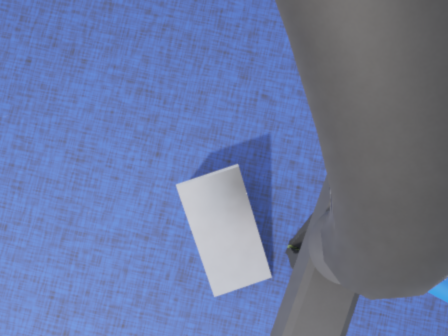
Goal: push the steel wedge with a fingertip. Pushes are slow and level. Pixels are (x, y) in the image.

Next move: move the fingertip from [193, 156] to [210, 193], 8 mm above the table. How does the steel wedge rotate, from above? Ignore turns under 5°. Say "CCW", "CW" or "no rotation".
no rotation
